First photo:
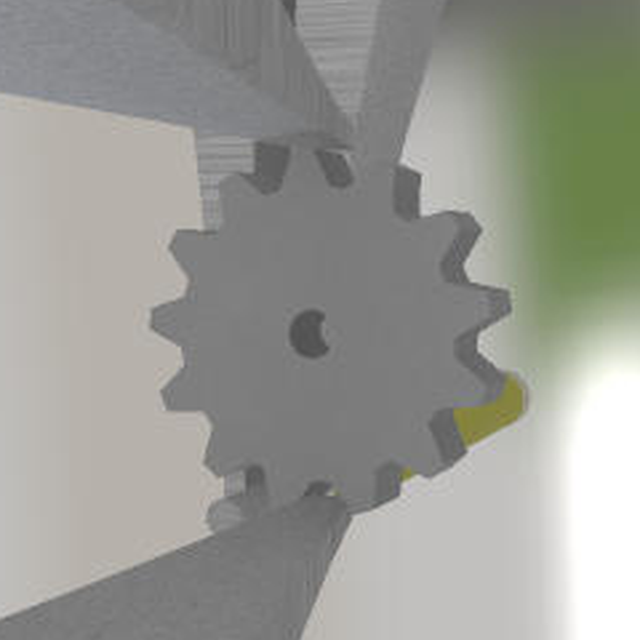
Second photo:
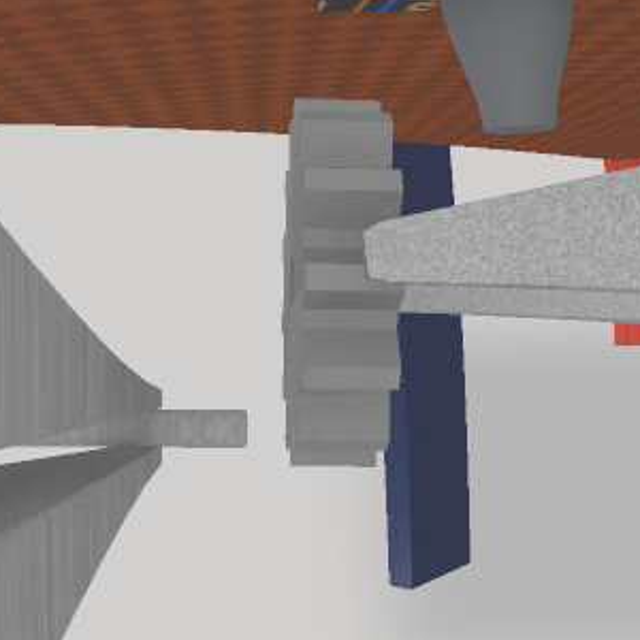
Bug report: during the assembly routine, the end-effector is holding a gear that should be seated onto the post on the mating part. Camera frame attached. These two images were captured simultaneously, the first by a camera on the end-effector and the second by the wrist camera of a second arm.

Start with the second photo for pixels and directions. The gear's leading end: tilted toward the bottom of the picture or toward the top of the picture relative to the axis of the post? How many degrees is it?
1° up
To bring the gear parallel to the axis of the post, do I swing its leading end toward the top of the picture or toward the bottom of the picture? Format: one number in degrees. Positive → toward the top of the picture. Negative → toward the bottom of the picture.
-1
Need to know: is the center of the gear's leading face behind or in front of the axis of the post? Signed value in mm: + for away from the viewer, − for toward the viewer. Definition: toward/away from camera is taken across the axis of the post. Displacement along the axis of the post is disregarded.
-26
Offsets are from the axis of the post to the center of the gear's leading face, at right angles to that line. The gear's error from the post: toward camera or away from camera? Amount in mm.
Toward camera, 26 mm.
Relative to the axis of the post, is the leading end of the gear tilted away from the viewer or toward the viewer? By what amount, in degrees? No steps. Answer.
0°
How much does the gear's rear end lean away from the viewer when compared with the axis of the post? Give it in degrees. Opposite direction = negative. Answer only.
0
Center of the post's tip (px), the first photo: x=223, y=519
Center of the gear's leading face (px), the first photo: x=342, y=330
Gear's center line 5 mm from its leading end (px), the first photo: x=327, y=332
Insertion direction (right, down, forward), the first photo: [0.34, -0.02, 0.94]
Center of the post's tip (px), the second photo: x=246, y=428
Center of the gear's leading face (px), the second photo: x=292, y=282
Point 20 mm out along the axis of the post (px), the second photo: x=387, y=428
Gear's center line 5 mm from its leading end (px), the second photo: x=334, y=283
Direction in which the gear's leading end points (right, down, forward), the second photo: [-1.00, -0.01, 0.03]
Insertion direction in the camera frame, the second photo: [-1.00, 0.00, 0.02]
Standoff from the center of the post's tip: 5 mm
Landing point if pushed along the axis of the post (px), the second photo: x=252, y=282
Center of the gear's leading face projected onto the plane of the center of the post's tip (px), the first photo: x=355, y=328
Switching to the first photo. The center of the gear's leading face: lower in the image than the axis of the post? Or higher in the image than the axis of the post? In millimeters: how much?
18 mm higher
